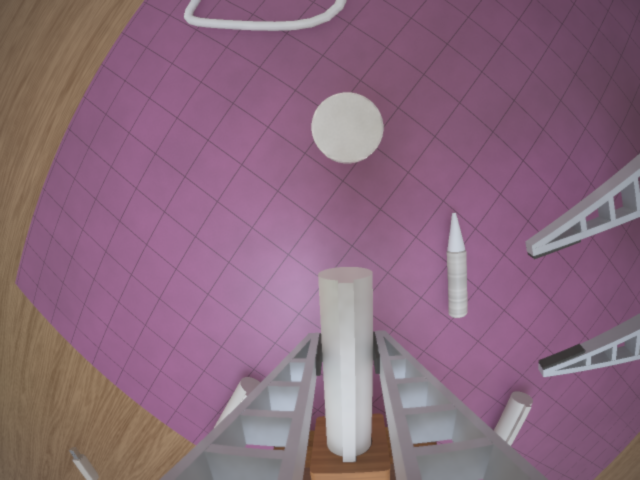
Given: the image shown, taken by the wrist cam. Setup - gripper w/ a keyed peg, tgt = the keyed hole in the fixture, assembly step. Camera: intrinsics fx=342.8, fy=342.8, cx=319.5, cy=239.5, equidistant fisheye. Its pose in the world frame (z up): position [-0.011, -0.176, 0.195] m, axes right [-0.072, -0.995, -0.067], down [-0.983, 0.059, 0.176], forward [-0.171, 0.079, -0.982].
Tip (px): [349, 442]
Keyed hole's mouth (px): [349, 441]
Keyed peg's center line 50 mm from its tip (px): [347, 336]
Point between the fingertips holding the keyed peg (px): [347, 339]
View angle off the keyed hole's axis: 46°
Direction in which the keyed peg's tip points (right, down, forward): [0.05, 0.99, 0.15]
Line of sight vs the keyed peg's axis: 47°
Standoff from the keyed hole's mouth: 1 mm
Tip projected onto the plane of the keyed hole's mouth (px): [349, 443]
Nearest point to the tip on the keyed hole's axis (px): [349, 440]

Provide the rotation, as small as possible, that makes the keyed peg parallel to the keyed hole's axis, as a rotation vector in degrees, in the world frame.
[0, -1, 2]

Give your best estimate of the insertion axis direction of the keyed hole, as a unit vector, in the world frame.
[-1.00, -0.01, 0.00]

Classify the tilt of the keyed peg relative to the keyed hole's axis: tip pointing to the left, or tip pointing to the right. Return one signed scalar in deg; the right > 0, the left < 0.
-2

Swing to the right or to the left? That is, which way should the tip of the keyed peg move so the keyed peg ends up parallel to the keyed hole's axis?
Right

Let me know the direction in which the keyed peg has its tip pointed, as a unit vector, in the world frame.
[-1.00, 0.02, 0.02]
